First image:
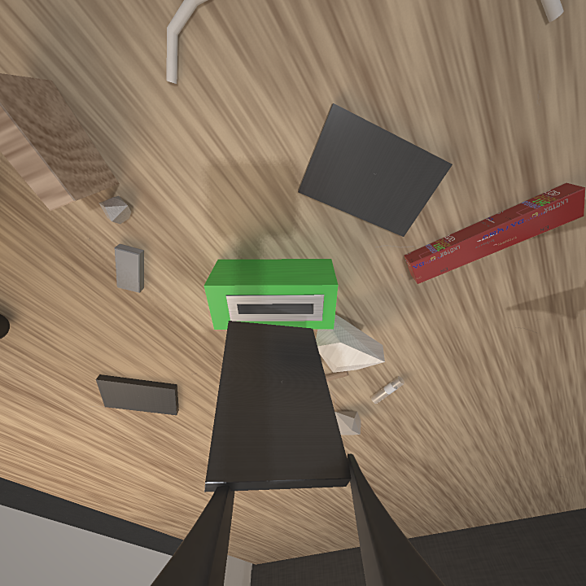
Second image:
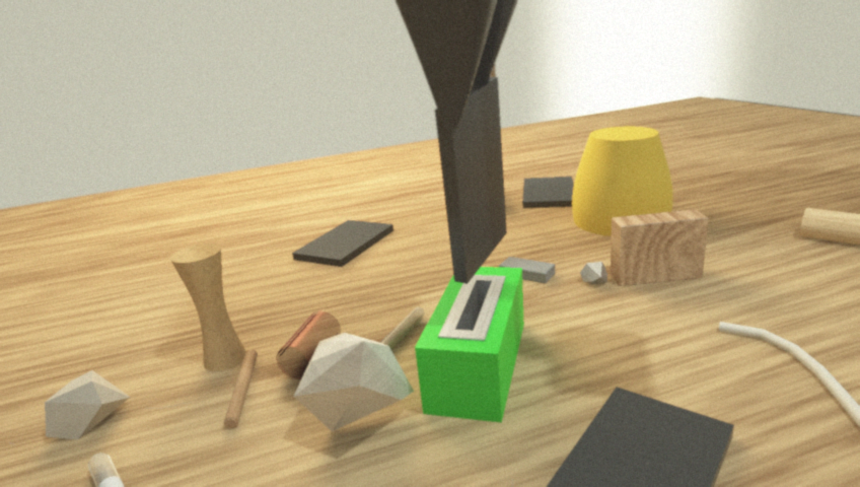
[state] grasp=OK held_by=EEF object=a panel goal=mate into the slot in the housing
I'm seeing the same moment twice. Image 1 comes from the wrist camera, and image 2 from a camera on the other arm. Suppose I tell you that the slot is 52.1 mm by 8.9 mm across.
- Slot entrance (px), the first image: [275, 309]
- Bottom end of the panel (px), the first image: [271, 328]
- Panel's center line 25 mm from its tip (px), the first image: [273, 360]
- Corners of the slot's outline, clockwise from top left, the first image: [236, 303], [313, 303], [313, 313], [238, 314]
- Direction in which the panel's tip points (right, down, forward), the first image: [-0.11, -0.55, 0.83]
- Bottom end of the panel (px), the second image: [482, 256]
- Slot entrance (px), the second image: [474, 303]
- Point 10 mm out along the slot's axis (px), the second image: [473, 285]
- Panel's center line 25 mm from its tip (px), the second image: [478, 210]
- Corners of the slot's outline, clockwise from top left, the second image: [476, 279], [492, 280], [473, 330], [454, 329]
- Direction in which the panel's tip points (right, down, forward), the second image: [0.12, 0.87, 0.48]
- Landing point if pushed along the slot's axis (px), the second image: [485, 302]
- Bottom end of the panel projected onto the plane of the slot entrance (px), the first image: [273, 302]

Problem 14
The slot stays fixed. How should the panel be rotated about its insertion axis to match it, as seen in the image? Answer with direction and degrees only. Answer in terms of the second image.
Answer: counterclockwise 13 degrees

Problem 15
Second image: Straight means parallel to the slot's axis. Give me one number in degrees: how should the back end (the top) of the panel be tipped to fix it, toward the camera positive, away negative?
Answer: -7°

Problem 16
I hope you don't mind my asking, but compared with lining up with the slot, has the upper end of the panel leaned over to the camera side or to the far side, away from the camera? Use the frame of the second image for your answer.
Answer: Camera side

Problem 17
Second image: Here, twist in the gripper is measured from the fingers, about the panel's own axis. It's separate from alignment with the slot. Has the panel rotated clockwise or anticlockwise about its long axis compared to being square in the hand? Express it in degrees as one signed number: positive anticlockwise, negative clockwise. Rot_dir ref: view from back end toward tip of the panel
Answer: -13

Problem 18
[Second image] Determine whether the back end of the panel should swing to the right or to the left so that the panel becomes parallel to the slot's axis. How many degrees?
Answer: Right, 1°

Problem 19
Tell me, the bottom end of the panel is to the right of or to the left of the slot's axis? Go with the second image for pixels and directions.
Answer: Right

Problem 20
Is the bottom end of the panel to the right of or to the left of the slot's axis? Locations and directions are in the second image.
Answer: Right

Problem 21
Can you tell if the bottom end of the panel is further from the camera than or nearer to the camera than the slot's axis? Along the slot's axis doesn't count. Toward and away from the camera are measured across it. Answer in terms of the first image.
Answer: Nearer

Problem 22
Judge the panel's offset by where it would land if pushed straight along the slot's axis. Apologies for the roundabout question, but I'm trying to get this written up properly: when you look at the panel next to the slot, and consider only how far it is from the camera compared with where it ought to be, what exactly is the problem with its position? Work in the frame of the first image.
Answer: It's too close to the camera
